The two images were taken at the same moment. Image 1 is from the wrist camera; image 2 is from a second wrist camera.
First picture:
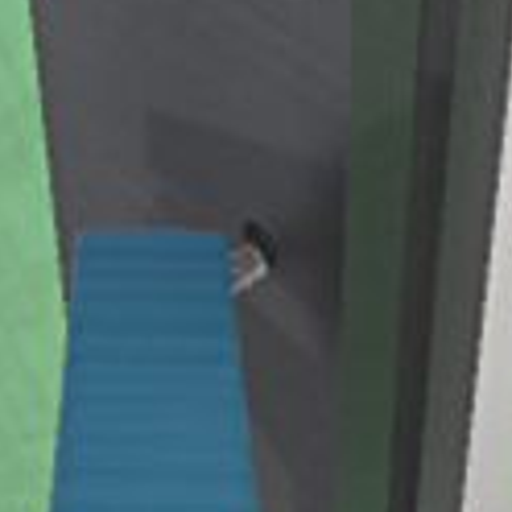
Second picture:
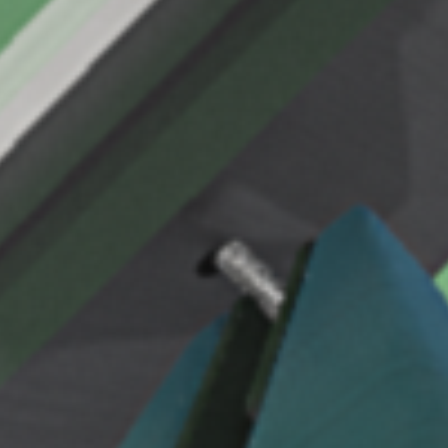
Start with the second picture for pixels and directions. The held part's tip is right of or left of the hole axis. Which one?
right
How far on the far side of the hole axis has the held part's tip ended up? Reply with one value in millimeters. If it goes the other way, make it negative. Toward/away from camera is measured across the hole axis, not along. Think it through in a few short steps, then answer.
The second picture: leading end at (230, 253), hole at (216, 261)
The first picture: leading end at (255, 258), hole at (259, 244)
Let g be the gap along the axis, d the offset away from the second picture's camera, and s the offset to the right in the second picture
s ≈ 1.4 mm
In the second picture it looks 0.1 mm out along the axis: 0.87 g + 0.49 d = 0.1
In the first picture it looks 0.9 mm across the axis (down is positive): -0.93 d + 0.36 s = 0.9
Solving: g = 0.4 mm, d = -0.4 mm
Final answer: -0.4
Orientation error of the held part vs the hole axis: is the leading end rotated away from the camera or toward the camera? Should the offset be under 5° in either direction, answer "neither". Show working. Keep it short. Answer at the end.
Leading end at (230, 253)
10 mm back along its center line: (300, 324)
If it were straight, that would be at (287, 337)
The difference has a component of 2.1 px toward the camera
At about 5.0 px/mm, that's 2.1 / 5.0 = 0.4 mm
Its rear end leans asin(0.4 / 10) = 2° that way, so its leading end points away from the camera
Final answer: neither
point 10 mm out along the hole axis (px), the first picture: (164, 296)
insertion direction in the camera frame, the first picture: [0.82, -0.40, 0.41]
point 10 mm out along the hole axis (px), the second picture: (273, 344)
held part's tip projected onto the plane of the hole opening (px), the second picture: (228, 250)
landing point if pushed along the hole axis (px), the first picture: (258, 256)
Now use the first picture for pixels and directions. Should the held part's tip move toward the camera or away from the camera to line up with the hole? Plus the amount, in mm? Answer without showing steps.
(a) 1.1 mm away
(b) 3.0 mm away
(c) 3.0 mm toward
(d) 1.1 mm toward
d
